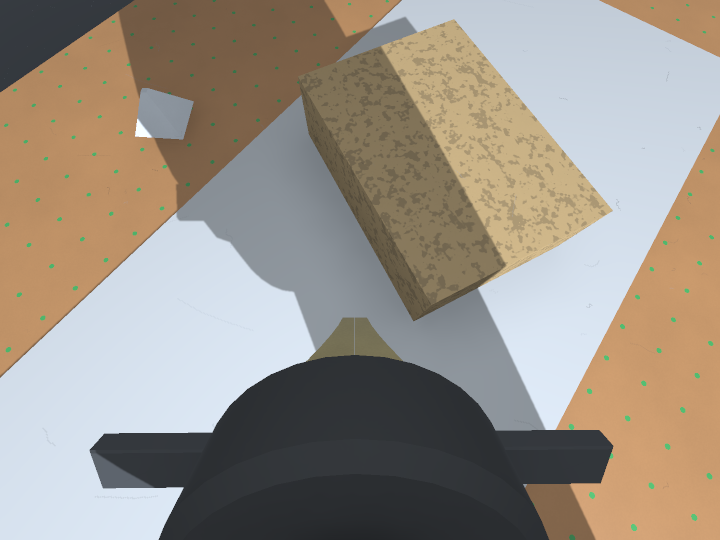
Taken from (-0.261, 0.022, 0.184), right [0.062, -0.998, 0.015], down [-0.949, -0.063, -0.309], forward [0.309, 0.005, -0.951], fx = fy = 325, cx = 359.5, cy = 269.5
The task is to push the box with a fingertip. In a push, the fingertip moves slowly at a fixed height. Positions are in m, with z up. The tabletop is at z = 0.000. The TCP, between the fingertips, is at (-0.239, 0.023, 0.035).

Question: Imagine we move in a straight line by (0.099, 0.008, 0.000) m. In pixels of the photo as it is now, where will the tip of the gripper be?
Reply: (352, 144)

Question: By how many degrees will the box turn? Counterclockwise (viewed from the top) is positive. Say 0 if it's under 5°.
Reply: -13
